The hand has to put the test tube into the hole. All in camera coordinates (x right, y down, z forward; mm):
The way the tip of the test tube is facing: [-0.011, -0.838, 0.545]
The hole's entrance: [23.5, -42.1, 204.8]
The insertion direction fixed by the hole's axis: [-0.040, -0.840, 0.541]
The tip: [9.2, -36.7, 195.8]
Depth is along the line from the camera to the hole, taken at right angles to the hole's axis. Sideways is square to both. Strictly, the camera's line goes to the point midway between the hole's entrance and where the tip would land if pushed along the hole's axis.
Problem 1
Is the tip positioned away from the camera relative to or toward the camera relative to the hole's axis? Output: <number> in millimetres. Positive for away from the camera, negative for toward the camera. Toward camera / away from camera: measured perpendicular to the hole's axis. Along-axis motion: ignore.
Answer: -6.7
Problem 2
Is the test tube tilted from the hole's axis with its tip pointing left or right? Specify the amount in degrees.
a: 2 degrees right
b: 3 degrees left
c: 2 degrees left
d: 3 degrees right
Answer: a
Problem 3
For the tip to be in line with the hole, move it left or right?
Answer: Right
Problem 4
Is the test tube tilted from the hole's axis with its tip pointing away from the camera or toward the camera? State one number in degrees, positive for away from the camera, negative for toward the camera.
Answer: 0
